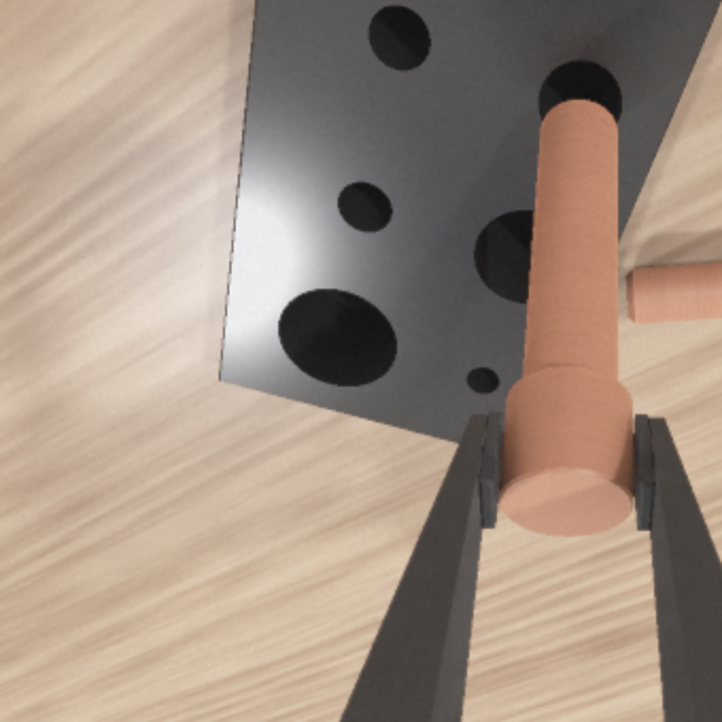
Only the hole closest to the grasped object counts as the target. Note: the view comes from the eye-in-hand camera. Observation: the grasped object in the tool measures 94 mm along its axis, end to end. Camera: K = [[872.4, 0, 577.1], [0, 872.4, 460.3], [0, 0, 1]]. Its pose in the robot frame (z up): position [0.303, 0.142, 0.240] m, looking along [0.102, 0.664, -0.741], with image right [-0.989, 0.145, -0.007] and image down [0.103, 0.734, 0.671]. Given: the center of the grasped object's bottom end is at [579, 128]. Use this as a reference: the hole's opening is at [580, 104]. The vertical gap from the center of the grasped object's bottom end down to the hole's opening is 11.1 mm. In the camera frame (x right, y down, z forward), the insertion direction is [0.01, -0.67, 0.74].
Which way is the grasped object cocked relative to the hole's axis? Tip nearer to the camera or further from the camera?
nearer
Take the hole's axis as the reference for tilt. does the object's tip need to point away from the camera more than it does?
yes
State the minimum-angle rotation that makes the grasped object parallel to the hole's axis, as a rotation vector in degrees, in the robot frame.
[15, -3, 0]
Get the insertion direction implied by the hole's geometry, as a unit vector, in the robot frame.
[0.00, 0.00, -1.00]
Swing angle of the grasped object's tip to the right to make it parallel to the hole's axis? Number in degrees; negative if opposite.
-1
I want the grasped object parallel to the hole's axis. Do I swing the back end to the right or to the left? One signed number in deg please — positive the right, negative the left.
1
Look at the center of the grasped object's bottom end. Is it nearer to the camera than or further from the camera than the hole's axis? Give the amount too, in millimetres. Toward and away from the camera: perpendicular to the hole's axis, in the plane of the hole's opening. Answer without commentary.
further, 1.1 mm
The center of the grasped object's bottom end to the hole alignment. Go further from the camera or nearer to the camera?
nearer
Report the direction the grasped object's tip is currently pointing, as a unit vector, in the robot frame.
[-0.05, -0.26, -0.97]
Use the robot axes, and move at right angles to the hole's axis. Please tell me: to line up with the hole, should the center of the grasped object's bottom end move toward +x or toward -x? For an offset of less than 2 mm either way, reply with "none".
none
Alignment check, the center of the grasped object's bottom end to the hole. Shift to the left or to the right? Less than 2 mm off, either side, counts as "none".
none
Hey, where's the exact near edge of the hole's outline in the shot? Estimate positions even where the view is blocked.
[580, 60]
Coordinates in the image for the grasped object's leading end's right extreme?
[608, 128]
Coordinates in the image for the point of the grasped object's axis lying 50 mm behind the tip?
[573, 300]
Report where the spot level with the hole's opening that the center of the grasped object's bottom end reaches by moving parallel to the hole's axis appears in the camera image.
[579, 109]
